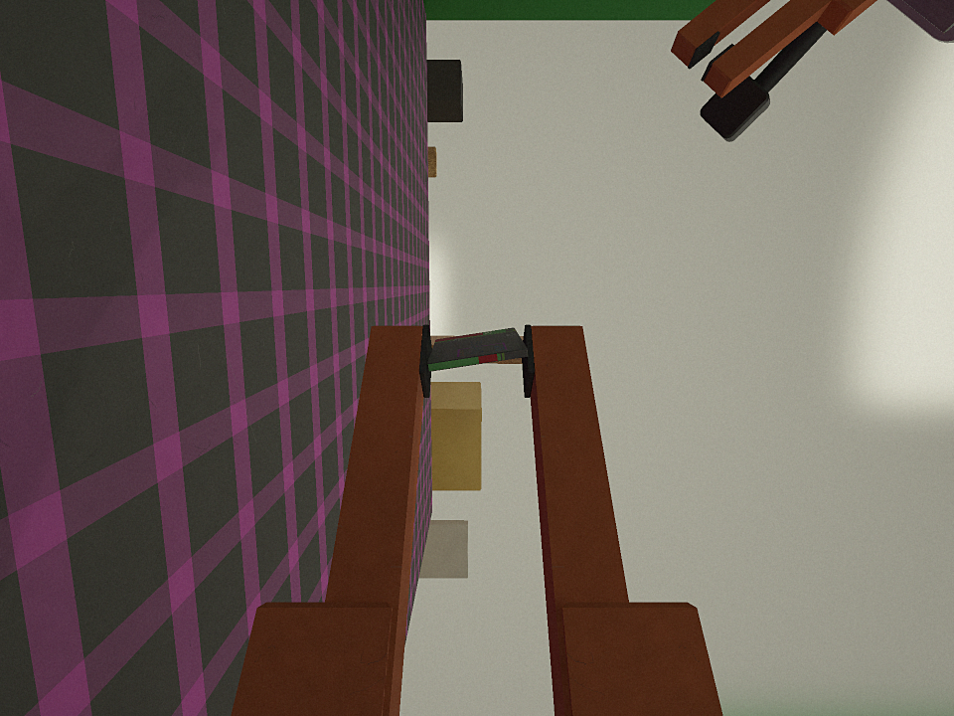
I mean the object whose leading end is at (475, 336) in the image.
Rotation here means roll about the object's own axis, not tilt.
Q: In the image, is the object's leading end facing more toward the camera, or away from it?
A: away
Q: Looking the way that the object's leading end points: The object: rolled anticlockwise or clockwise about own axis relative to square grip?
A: anticlockwise
